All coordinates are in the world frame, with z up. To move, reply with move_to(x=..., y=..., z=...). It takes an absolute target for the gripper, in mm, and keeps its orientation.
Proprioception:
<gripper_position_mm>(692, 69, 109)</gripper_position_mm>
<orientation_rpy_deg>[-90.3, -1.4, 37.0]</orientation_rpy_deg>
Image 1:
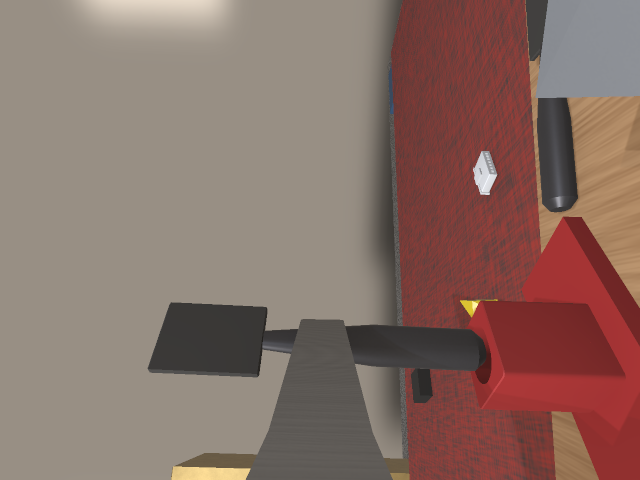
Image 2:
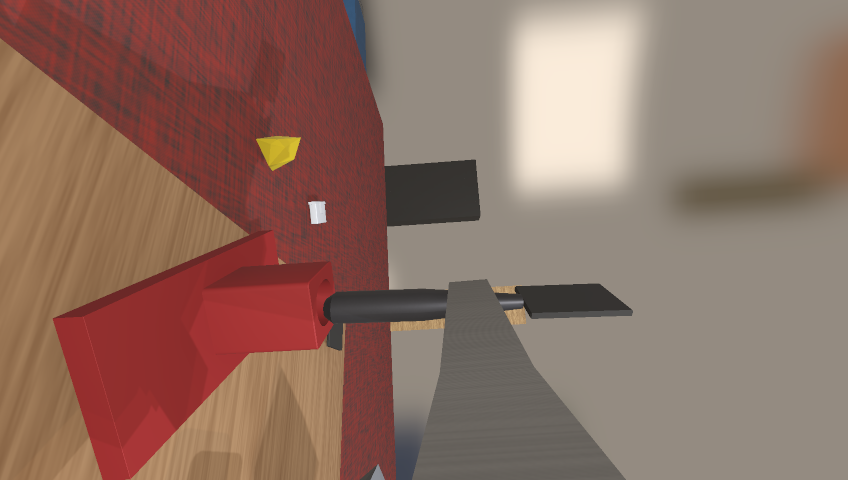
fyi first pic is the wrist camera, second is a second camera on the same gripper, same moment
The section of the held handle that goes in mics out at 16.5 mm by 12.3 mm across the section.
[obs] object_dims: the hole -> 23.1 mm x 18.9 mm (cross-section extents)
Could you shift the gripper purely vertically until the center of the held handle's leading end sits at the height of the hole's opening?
move_to(x=692, y=69, z=109)
